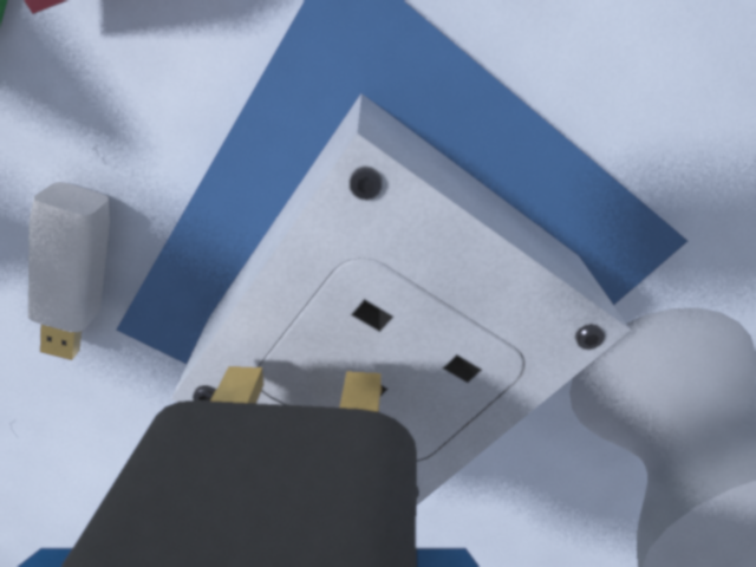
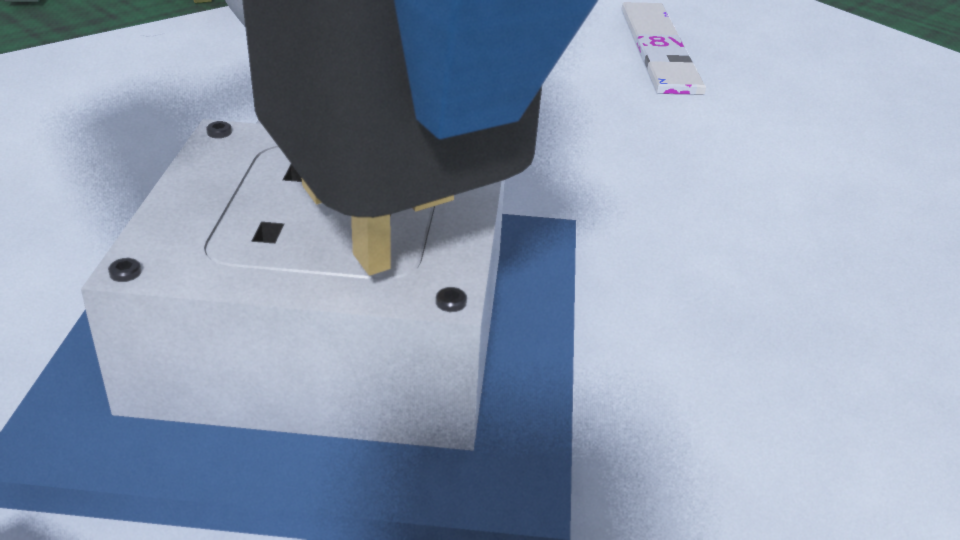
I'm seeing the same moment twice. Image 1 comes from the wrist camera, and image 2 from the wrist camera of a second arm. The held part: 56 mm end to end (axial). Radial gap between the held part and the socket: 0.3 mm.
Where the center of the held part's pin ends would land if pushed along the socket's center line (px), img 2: x=393, y=239
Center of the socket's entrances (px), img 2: x=331, y=205
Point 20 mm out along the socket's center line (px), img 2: x=326, y=111
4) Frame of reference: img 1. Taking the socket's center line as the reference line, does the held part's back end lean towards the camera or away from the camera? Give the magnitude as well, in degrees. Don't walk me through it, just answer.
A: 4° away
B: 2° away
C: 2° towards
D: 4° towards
C
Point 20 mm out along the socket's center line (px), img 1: x=392, y=454
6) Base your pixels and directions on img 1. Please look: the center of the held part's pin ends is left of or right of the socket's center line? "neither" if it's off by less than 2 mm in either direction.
Left
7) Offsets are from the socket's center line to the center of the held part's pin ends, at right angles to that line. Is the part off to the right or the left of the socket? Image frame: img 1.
It's off to the left.
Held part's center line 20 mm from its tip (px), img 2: x=392, y=117
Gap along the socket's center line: 5.8 mm
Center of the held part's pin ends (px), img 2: x=392, y=213
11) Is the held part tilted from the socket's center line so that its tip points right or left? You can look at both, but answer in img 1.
Right
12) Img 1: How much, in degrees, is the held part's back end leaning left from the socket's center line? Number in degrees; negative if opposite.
5
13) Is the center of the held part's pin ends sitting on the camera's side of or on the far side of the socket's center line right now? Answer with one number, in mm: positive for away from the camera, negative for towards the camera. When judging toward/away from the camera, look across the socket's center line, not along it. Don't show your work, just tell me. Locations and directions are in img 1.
6.4
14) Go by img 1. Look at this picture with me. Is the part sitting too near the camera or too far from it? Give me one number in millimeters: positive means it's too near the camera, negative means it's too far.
-6.4 mm
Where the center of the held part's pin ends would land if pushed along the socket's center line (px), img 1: x=311, y=393
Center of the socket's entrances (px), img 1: x=389, y=373
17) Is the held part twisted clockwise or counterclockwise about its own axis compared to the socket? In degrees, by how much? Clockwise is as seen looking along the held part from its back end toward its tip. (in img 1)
36° counterclockwise
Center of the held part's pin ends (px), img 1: x=308, y=414
